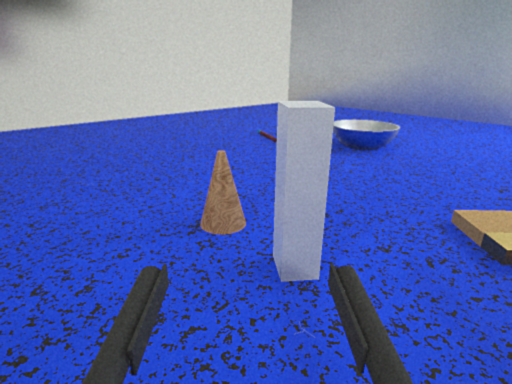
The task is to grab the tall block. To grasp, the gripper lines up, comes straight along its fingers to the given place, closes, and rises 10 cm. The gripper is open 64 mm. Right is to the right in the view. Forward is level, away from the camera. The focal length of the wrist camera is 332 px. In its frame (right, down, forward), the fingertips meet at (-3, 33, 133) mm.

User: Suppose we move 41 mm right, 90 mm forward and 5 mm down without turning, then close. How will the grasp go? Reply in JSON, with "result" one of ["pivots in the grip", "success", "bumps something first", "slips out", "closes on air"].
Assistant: {"result": "success"}

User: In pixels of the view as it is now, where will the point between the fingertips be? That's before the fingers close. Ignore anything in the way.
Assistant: (313, 199)

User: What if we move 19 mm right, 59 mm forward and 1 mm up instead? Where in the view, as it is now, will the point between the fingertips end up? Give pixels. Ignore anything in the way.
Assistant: (284, 211)

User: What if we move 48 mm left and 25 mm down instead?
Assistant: (136, 322)
